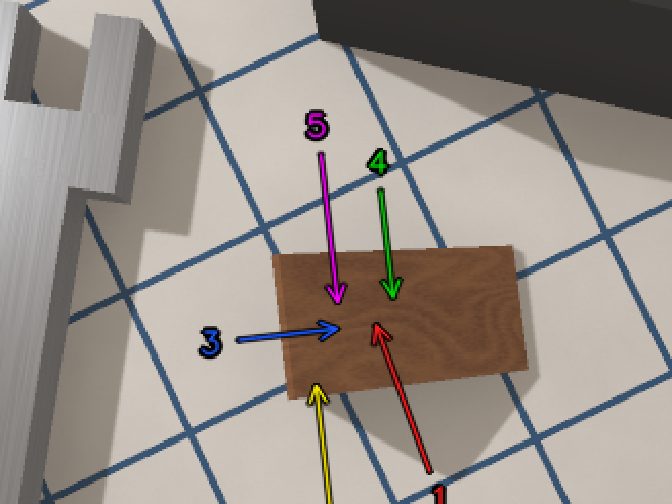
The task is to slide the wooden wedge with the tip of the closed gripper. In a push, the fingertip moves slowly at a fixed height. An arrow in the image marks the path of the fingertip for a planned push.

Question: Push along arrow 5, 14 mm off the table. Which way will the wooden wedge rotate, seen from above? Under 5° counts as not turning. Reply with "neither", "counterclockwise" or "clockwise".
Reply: counterclockwise

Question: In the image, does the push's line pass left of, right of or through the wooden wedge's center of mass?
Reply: Left of it

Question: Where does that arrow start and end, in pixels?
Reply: From (320, 153) to (337, 302)
